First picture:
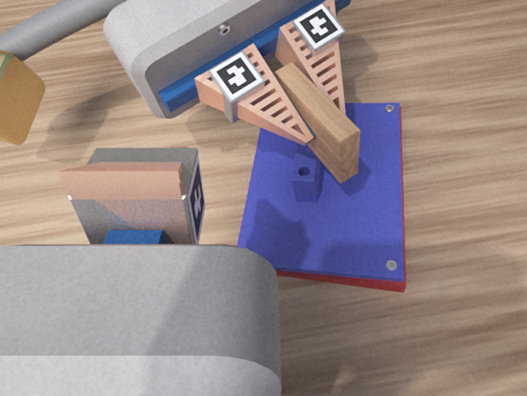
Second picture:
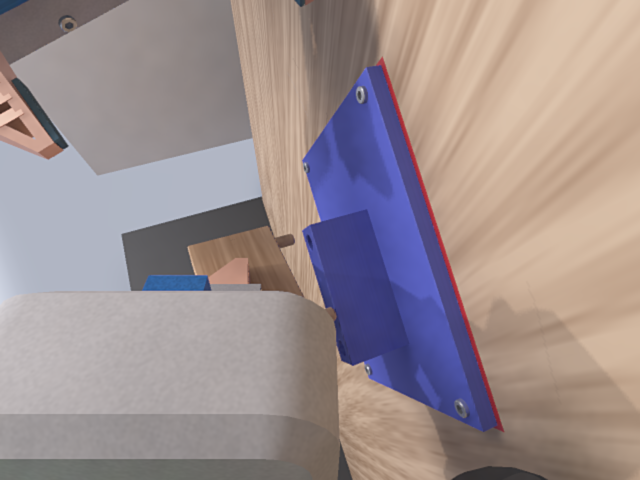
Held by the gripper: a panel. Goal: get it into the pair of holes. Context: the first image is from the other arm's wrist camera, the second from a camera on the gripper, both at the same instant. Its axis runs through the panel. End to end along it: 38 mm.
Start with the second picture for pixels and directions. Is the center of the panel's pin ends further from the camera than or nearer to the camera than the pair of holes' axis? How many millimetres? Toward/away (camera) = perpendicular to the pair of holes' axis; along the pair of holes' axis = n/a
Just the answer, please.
Further, 6.0 mm
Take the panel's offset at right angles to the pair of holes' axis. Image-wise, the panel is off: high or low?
High
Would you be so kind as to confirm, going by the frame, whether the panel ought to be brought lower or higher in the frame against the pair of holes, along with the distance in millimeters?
Lower, 8.6 mm
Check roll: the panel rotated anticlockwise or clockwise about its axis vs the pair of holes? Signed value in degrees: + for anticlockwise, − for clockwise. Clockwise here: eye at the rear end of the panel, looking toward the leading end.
38
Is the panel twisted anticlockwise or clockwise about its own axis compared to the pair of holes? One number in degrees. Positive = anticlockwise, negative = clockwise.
38
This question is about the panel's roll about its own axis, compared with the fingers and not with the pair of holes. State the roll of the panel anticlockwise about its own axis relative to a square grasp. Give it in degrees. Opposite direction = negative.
-4
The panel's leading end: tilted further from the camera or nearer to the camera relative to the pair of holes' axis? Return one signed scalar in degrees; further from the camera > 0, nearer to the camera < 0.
1
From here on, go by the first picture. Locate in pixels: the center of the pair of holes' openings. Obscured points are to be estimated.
[307, 140]
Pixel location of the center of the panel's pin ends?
[319, 153]
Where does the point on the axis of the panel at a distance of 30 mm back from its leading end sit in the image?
[315, 111]
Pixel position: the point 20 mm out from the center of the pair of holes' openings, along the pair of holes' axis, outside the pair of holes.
[304, 113]
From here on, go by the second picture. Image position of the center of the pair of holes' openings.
[325, 295]
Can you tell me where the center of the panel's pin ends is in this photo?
[312, 273]
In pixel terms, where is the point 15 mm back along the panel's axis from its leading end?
[271, 285]
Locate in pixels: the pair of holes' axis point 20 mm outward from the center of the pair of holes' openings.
[268, 313]
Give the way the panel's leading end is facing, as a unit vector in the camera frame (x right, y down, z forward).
[0.92, -0.25, 0.31]
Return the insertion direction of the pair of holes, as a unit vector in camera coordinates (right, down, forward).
[0.92, -0.26, 0.30]
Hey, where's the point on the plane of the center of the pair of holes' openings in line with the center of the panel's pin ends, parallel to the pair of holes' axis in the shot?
[313, 272]
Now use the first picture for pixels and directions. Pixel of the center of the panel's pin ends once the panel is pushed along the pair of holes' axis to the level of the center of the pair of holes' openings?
[319, 154]
